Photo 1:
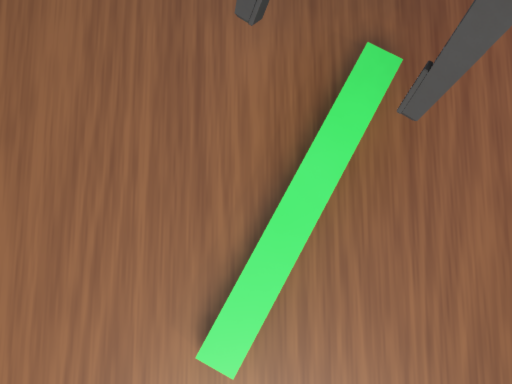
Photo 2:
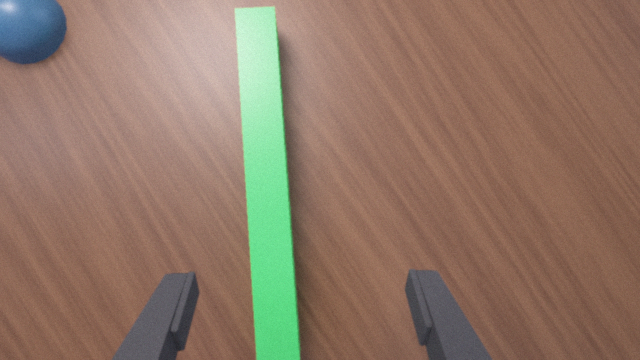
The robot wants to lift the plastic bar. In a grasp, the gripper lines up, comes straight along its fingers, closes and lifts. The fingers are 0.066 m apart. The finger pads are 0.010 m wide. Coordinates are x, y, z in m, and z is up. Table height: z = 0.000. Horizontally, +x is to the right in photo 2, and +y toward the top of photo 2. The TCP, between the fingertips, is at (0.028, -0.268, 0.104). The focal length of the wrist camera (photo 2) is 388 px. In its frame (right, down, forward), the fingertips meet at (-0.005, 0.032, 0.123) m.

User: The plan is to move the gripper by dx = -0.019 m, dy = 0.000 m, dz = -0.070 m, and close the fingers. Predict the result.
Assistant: The fingers miss it, and close on air.
